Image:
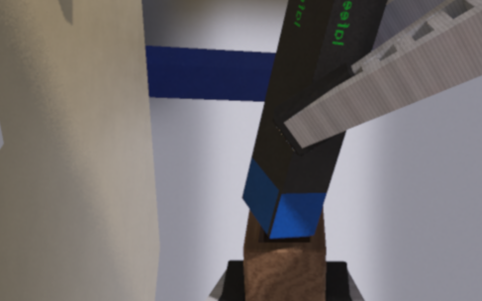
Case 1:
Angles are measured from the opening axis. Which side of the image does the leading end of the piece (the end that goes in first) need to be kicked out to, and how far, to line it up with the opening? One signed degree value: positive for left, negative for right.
-14°

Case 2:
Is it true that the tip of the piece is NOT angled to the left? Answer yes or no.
no

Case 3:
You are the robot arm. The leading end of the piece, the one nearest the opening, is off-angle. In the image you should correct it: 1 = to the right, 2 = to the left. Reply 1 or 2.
1

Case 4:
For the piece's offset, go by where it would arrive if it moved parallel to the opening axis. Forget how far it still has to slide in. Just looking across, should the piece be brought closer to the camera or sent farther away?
farther away

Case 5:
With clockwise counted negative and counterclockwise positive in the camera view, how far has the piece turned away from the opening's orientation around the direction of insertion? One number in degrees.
+27°

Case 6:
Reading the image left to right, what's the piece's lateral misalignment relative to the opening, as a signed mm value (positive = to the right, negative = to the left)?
-2.0 mm

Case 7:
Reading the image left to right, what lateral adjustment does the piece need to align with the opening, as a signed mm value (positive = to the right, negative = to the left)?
+2.0 mm

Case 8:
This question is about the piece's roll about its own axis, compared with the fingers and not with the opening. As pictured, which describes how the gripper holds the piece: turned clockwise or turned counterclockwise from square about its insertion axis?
It's held turned counterclockwise from square.

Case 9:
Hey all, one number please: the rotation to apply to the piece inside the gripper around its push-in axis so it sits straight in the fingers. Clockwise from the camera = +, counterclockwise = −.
27°

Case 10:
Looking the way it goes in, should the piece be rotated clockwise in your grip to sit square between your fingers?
Yes
